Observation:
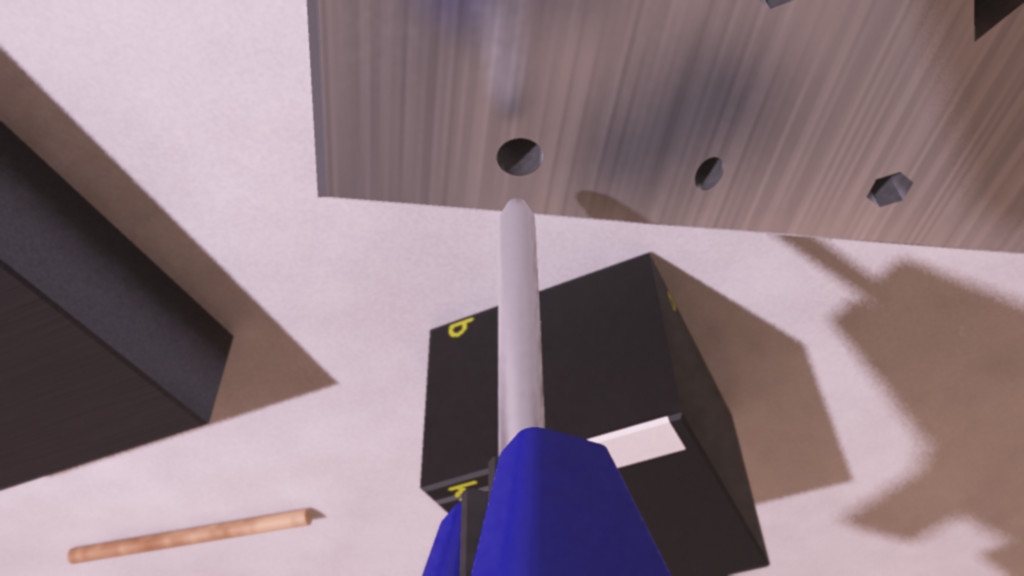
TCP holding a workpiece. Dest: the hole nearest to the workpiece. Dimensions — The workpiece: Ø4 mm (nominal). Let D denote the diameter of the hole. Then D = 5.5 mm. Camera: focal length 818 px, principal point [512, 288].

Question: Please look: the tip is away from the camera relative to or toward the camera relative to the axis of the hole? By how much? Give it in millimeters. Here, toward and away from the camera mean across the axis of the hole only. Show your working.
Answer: Tip at [516, 205], hole at [519, 157]
Gap along the axis ≈ 9.2 mm
Pushed straight in, it lands at [514, 155]
Its miss has a component of 1.9 px toward the camera
Scale that way ≈ 6.89 px/mm
Offset = 1.9 / 6.89 = 0.3 mm
So: Toward, 0.3 mm

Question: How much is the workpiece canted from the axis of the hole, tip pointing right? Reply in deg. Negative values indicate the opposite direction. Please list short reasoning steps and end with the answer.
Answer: Tip at [516, 205]
20 mm back along its center line: [520, 347]
If it were straight, that would be at [522, 343]
The difference has a component of 2.5 px left
At about 10.69 px/mm, that's 2.5 / 10.69 = 0.2 mm
Its tail end leans asin(0.2 / 20) = 1° that way, so its tip points right
So: 1

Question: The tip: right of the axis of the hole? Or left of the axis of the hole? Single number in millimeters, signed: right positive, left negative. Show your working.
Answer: Tip at [516, 205], hole at [519, 157]
Gap along the axis ≈ 9.2 mm
Pushed straight in, it lands at [514, 155]
Its miss has a component of 5.2 px left
Scale that way ≈ 8.45 px/mm
Offset = 5.2 / 8.45 = 0.6 mm
So: -0.6

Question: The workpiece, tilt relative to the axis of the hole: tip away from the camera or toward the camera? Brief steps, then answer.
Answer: If it were straight, the workpiece would be seen about 40° from end-on
It's seen about 42° from end-on
Its tail end leans 42 - 40 = 2° away from the camera, so its tip points toward the camera
So: Toward
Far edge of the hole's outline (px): [520, 175]
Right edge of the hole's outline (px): [543, 156]
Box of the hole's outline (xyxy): [496, 138, 543, 175]
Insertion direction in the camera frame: [-0.02, -0.71, 0.70]
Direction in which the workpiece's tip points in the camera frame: [-0.01, -0.74, 0.68]
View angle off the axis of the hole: 36°
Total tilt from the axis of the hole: 2°
